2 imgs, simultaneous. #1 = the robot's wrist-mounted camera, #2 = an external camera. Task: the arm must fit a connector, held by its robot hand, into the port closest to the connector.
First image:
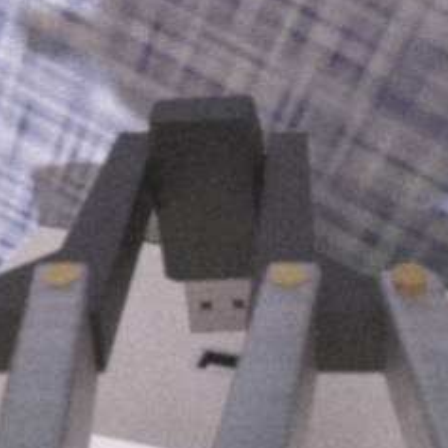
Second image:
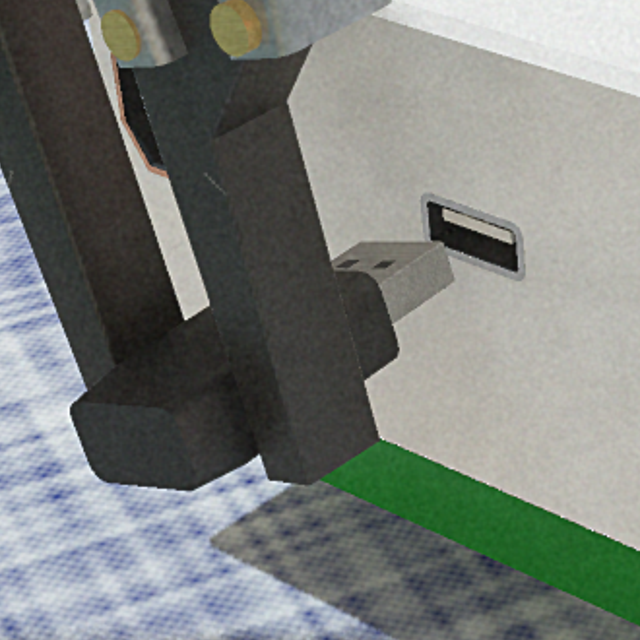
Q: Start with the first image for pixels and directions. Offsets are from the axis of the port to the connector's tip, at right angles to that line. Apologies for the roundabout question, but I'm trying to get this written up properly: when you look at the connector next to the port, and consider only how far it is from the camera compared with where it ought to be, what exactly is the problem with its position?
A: It's too close to the camera
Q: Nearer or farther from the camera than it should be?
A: nearer
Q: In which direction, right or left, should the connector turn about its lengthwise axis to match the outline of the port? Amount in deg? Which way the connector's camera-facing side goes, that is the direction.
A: left, 15.5°
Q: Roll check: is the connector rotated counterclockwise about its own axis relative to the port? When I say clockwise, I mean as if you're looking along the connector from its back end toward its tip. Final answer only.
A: yes
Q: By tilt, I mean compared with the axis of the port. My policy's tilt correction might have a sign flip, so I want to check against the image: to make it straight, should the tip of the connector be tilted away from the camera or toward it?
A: The tip should be tilted away from the camera.
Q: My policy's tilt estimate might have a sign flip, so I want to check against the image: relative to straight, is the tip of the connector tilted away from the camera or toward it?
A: The tip is tilted toward the camera.
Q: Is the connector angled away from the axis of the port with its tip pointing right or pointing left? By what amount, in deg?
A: right, 2.8°
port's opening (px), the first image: (234, 364)
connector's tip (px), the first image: (227, 325)
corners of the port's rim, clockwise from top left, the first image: (206, 349), (273, 361), (263, 380), (195, 367)
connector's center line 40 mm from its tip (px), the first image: (201, 110)
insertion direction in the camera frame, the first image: [0.00, 0.89, 0.46]
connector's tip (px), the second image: (408, 260)
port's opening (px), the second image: (472, 236)
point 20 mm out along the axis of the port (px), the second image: (339, 315)
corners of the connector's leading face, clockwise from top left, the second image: (360, 240), (444, 240), (457, 281), (373, 279)
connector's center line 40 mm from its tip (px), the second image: (134, 444)
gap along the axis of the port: 10 mm
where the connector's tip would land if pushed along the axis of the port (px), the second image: (472, 222)
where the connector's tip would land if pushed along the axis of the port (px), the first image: (229, 370)
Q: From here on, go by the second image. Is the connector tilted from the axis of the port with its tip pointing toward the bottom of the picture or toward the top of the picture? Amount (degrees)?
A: up, 2.6°
